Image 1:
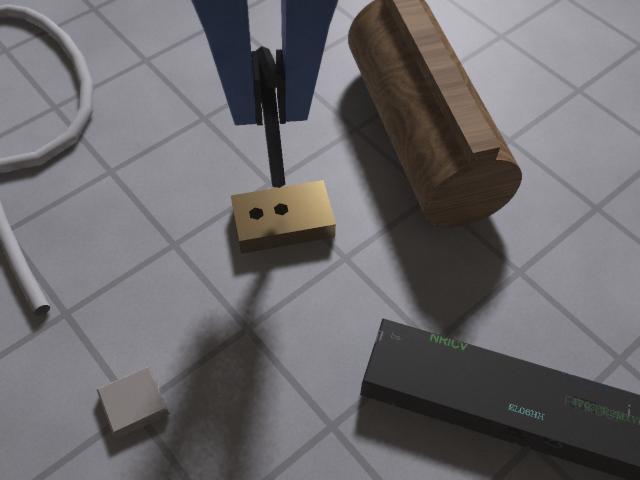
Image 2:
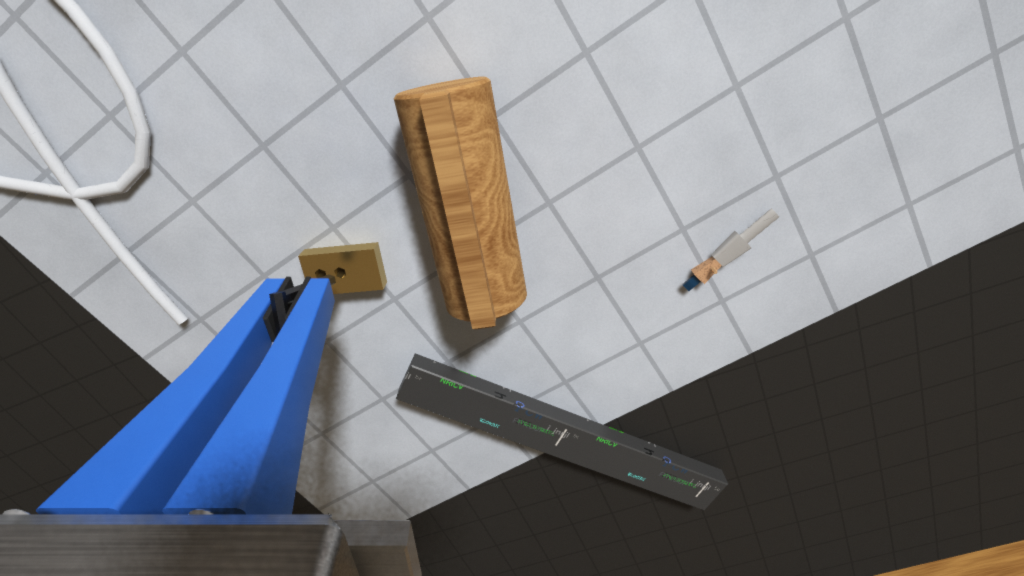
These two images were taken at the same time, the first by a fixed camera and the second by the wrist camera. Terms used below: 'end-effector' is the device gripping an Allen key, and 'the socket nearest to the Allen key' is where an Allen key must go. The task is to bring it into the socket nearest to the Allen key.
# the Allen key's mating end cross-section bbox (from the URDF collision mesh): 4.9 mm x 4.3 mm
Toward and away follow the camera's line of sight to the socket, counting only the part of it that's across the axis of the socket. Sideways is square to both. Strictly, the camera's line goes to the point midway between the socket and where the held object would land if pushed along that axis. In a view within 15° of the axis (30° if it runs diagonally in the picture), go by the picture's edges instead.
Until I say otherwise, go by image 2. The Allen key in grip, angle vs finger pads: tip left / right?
Right

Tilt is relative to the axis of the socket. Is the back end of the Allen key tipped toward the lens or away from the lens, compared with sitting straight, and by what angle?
Toward the lens, 13°

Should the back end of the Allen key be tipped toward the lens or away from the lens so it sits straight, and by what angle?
Away from the lens, 13°

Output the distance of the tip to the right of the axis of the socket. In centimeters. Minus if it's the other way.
-0.15

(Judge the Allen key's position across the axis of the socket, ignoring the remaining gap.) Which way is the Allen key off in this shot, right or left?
It's off to the left.

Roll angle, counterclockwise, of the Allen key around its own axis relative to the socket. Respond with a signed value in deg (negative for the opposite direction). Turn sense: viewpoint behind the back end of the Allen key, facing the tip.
1

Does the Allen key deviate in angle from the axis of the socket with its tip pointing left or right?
Right

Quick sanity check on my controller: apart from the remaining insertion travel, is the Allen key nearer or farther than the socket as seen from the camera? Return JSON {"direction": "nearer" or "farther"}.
{"direction": "nearer"}

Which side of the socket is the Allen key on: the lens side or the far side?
the lens side
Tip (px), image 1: (278, 184)
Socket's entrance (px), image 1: (281, 209)
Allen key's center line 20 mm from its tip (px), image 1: (272, 131)
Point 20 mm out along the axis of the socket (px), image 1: (279, 172)
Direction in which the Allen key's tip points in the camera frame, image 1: [0.06, 0.77, 0.63]
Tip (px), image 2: (330, 280)
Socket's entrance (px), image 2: (340, 272)
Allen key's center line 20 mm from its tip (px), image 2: (310, 287)
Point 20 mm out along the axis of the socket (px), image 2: (325, 294)
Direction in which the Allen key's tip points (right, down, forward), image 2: [0.04, -0.15, 0.99]
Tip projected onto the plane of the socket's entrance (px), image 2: (338, 268)
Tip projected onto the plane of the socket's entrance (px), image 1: (279, 204)

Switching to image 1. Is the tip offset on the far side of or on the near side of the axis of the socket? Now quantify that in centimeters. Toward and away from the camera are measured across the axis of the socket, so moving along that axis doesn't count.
0.20 cm to the far side
